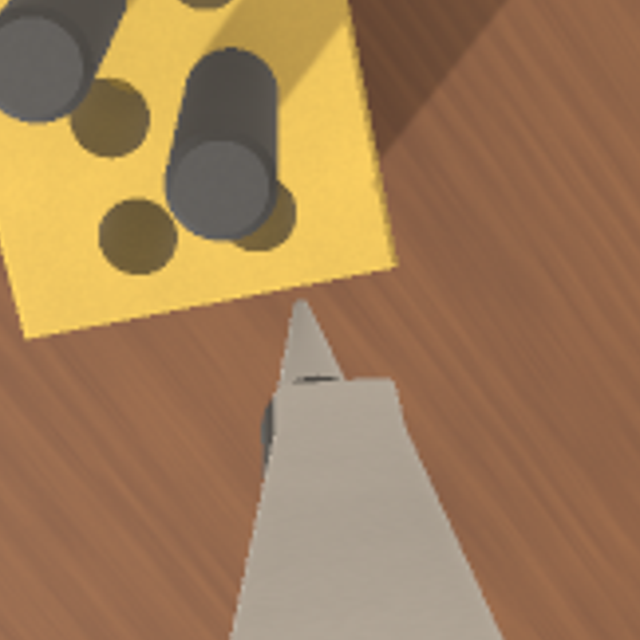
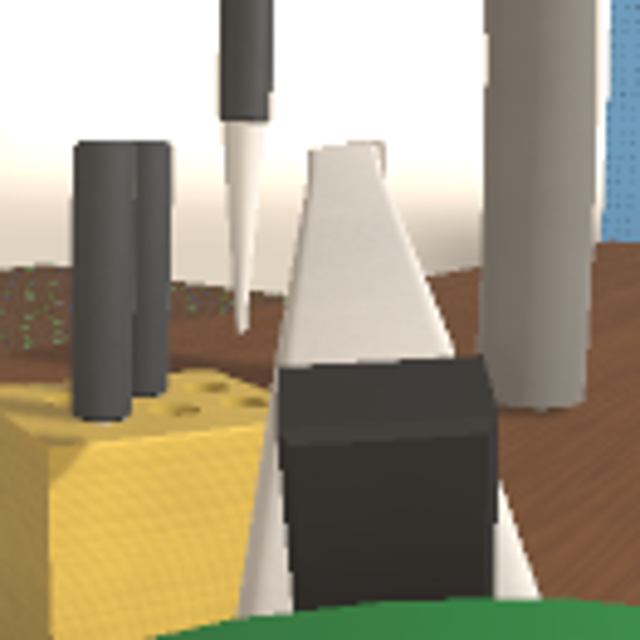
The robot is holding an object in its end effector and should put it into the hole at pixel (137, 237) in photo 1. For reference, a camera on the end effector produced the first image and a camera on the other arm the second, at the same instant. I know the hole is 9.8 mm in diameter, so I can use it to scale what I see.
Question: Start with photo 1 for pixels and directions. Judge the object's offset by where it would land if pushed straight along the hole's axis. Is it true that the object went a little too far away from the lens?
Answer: Yes
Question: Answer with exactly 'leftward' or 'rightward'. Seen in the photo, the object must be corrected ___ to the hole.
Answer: leftward
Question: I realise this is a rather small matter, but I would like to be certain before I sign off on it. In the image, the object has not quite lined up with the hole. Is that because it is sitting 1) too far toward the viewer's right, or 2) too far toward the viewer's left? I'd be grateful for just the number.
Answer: 1
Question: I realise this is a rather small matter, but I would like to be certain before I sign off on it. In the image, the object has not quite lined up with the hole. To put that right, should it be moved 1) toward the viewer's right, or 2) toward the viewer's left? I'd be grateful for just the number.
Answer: 2
